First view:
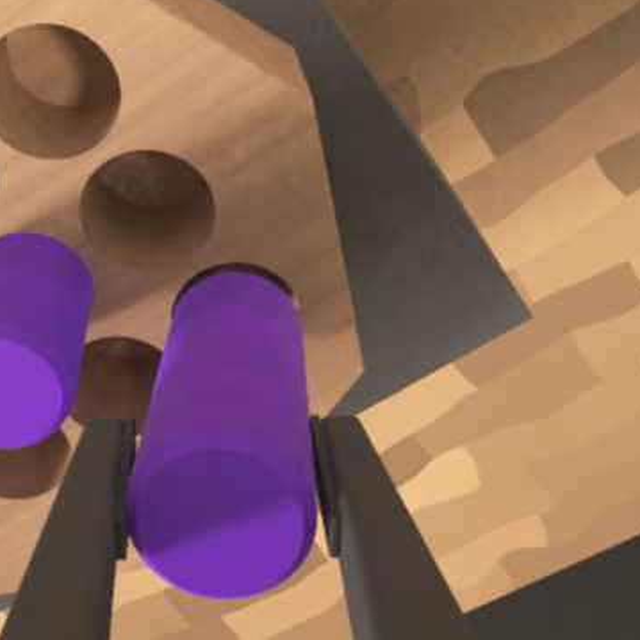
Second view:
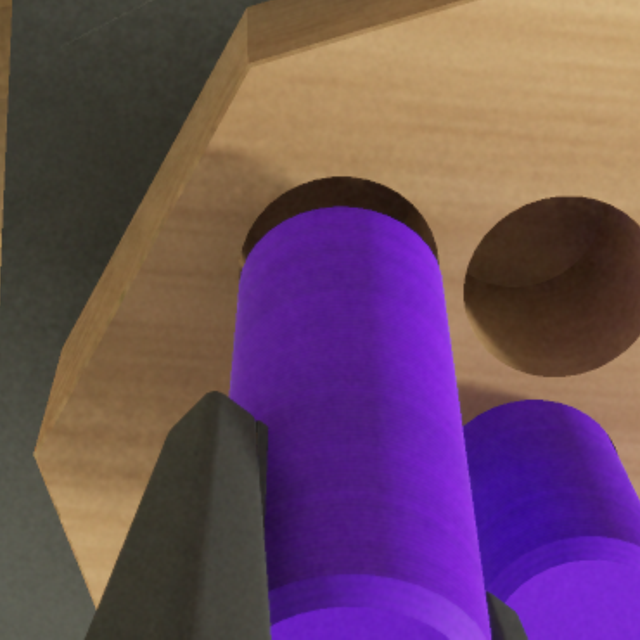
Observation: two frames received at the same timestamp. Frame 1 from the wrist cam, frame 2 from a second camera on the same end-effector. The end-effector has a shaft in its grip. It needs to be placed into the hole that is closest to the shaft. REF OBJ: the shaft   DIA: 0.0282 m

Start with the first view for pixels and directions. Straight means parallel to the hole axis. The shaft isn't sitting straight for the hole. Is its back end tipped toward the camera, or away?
Toward
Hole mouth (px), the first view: (235, 318)
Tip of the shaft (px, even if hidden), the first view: (236, 330)
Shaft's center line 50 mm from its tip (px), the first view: (225, 457)
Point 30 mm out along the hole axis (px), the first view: (242, 406)
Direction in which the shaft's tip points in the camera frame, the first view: [0.08, -0.23, 0.97]
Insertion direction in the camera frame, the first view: [0.00, -0.40, 0.92]
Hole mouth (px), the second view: (339, 270)
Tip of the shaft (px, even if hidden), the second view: (340, 284)
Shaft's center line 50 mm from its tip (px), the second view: (347, 557)
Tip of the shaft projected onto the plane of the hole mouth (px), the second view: (338, 271)
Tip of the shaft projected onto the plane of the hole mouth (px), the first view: (235, 317)
